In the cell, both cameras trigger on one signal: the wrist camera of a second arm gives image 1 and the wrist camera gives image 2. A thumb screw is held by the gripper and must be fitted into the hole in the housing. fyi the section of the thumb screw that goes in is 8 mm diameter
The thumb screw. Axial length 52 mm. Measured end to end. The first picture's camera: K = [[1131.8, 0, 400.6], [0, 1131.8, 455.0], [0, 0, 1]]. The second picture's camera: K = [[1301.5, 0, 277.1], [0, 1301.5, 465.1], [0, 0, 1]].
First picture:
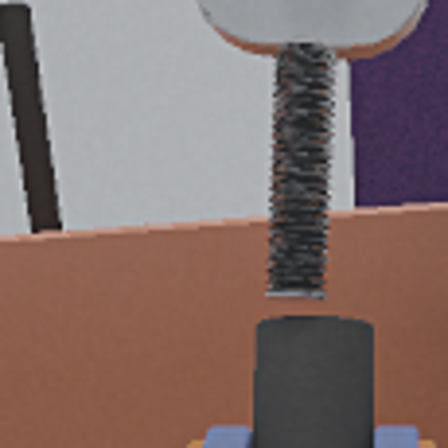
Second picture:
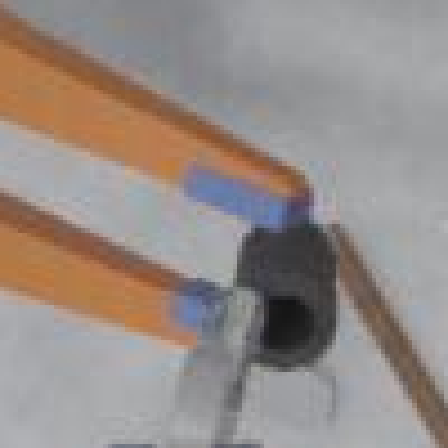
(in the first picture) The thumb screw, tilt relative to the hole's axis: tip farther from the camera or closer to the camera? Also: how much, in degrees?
Farther, 4°

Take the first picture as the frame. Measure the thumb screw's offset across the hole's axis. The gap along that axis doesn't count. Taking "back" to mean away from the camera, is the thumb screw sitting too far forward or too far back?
too far forward

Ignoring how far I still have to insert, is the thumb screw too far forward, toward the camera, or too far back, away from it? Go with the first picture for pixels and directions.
It's too far forward.

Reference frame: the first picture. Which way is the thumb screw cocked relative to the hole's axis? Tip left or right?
Left
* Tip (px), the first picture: [296, 299]
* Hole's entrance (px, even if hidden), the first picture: [314, 324]
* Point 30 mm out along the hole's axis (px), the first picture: [315, 98]
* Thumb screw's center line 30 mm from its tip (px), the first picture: [306, 57]
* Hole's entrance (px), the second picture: [282, 323]
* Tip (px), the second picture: [237, 310]
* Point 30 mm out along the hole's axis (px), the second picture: [275, 426]
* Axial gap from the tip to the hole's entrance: 2.1 mm
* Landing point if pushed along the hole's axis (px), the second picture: [238, 304]
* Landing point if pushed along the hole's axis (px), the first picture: [296, 316]
